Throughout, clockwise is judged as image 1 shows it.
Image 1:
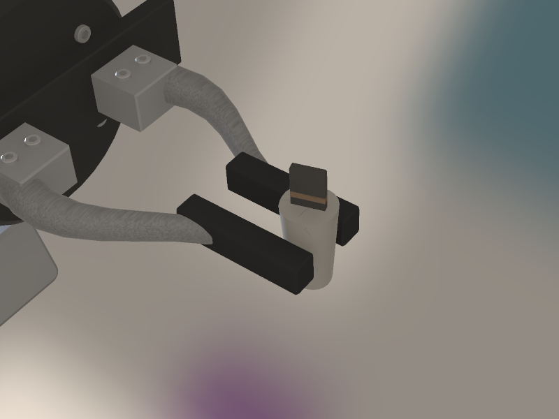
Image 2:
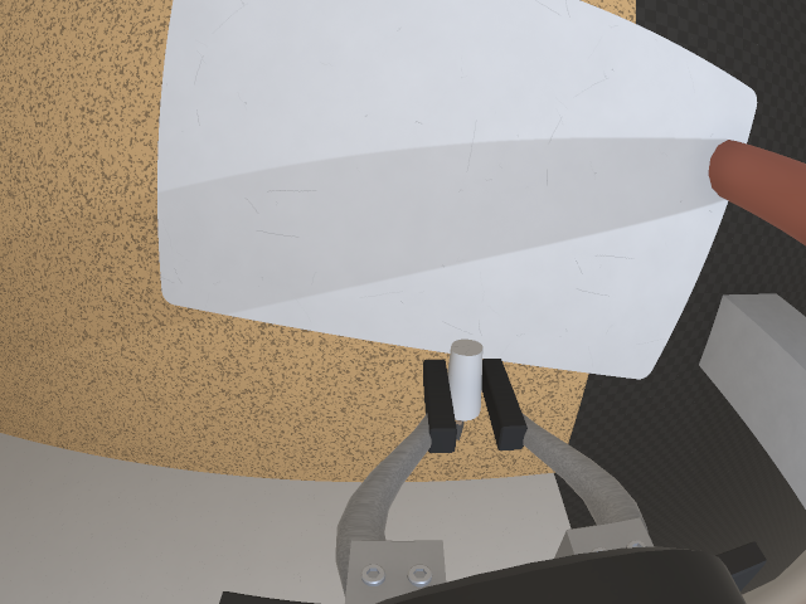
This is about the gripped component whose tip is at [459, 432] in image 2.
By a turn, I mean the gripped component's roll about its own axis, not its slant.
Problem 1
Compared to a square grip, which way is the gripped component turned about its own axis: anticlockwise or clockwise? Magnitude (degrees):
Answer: 16.8° anticlockwise
